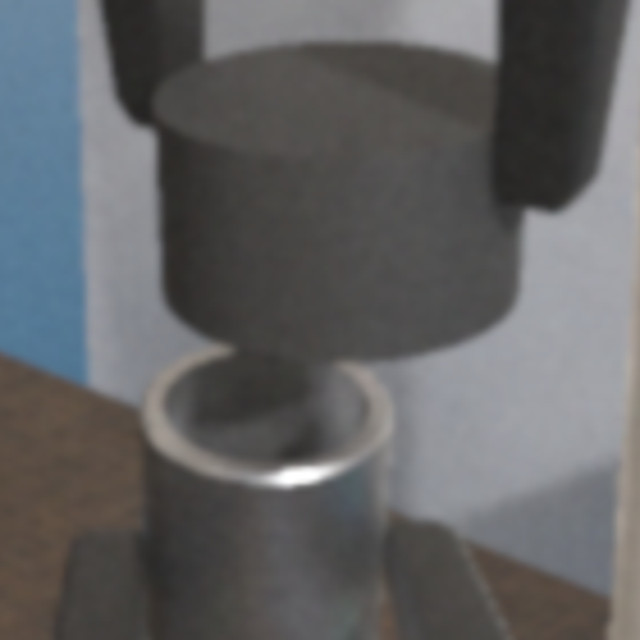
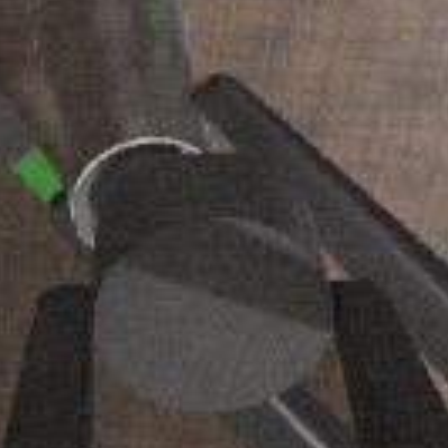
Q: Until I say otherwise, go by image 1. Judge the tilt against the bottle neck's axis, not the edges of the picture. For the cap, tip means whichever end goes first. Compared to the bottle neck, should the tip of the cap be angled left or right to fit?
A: Left.
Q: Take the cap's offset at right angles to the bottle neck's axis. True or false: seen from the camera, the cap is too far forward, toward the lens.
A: True
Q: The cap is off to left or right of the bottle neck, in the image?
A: Right
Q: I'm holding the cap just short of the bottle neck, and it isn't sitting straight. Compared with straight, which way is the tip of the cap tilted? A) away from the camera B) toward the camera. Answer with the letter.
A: B
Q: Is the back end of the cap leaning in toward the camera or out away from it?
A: away
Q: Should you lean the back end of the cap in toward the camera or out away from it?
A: toward
